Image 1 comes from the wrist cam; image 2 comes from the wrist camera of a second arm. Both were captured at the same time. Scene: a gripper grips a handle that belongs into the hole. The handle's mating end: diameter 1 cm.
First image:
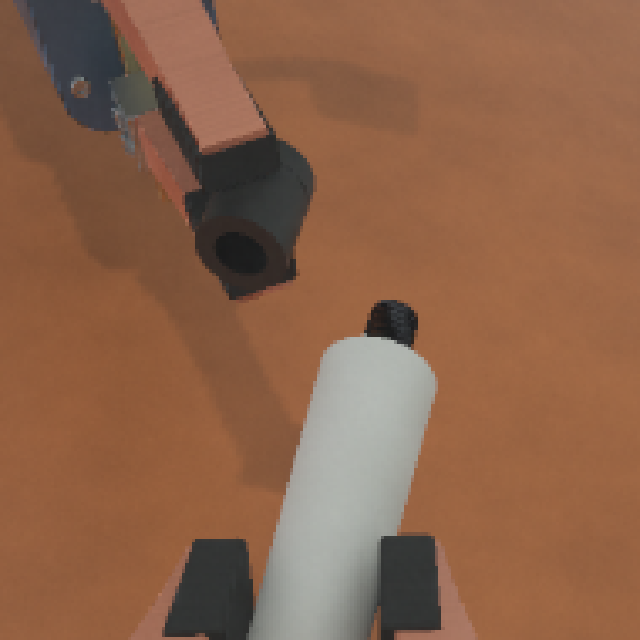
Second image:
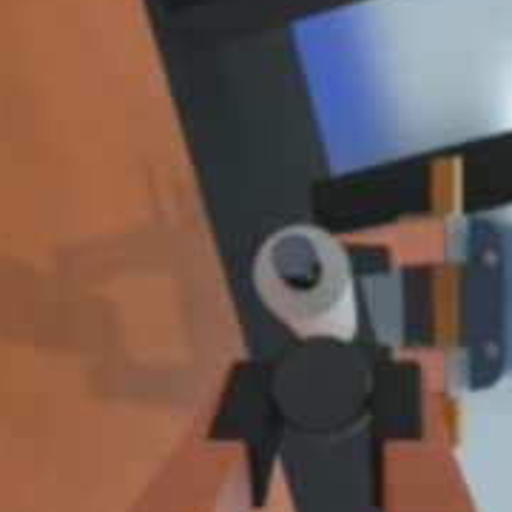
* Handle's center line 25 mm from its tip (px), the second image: [306, 280]
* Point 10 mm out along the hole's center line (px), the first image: [226, 291]
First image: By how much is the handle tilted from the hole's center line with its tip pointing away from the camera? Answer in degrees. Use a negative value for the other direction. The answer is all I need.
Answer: 0.0
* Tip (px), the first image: [394, 316]
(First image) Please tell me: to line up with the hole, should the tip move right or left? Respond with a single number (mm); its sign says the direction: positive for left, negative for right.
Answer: 31.9
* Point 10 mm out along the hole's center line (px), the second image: [335, 399]
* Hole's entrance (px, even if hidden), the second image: [331, 396]
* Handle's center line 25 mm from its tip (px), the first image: [368, 415]
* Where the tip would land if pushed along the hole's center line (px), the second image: [292, 251]
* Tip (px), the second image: [293, 255]
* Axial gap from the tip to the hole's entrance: 2.8 mm
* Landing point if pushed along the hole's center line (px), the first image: [397, 306]
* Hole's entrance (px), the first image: [240, 254]
